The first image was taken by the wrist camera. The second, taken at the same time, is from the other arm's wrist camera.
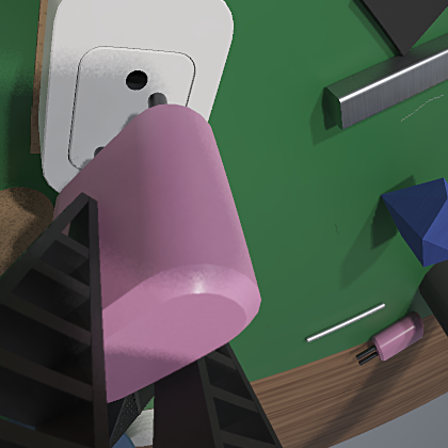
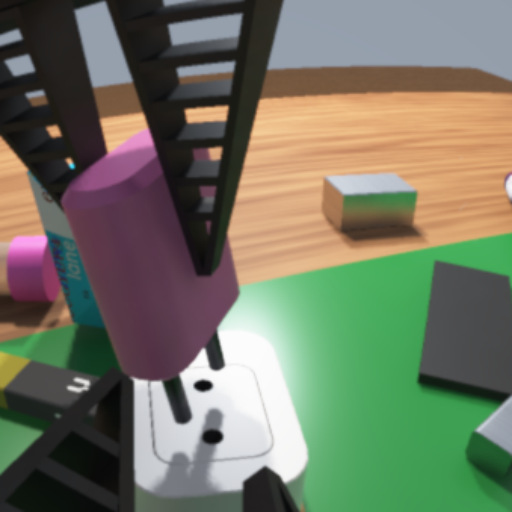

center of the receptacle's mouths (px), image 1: (130, 115)
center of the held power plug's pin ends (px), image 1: (129, 127)
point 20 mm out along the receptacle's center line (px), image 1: (149, 164)
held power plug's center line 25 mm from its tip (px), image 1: (131, 194)
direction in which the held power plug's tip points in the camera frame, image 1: [-0.01, -0.63, 0.78]
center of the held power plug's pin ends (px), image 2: (201, 392)
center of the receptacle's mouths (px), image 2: (207, 409)
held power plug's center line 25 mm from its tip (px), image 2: (177, 305)
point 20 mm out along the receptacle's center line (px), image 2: (206, 343)
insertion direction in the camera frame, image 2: [0.03, 0.78, 0.63]
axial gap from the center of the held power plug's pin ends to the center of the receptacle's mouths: 5.7 mm
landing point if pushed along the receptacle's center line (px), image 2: (202, 410)
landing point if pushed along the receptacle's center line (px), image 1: (124, 114)

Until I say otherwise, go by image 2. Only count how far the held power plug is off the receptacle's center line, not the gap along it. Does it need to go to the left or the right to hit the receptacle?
right

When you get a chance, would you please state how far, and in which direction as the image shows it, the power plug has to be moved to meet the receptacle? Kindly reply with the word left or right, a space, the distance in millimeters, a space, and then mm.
right 1.4 mm

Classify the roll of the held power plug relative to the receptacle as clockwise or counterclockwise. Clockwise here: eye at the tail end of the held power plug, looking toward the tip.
clockwise

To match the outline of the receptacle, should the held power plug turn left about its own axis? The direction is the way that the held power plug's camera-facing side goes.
no

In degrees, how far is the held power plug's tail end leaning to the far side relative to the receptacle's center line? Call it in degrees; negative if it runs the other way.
0

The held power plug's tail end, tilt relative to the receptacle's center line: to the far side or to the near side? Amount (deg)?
0°

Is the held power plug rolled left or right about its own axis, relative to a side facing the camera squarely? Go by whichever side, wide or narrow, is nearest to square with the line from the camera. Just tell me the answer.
left

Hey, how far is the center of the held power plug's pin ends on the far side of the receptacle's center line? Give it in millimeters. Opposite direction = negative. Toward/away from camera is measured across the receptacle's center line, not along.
-0.1

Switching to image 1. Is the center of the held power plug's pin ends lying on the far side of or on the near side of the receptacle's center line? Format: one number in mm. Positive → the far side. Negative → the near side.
-0.7

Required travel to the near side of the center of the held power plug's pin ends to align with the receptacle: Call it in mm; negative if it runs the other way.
-0.7

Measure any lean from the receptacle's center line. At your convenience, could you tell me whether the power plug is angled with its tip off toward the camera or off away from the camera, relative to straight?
Away
